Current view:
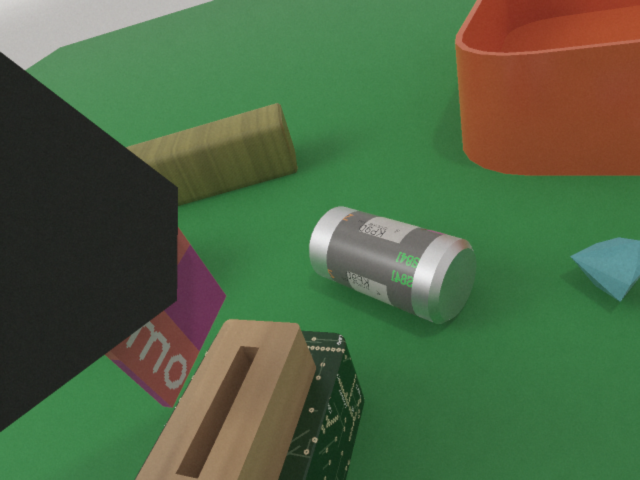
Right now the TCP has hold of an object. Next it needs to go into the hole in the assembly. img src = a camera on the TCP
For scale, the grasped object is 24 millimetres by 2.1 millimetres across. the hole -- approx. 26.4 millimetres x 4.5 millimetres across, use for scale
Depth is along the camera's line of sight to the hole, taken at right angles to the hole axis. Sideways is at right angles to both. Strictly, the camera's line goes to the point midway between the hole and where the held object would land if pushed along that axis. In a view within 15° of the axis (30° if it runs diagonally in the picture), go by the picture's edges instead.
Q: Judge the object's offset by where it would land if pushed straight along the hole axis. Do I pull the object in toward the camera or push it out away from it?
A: Pull it in toward the camera, 8.3 mm.
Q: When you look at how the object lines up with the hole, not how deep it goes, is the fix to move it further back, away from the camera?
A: No
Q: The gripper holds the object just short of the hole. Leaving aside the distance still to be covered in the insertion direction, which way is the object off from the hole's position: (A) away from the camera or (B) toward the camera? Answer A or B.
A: A
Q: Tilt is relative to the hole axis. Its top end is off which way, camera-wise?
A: Toward the camera.
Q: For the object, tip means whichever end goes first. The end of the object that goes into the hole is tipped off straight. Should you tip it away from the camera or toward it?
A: toward
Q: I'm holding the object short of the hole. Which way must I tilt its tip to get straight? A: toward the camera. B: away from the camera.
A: A
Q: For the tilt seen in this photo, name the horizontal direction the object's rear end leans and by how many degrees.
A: Left, 6.0°
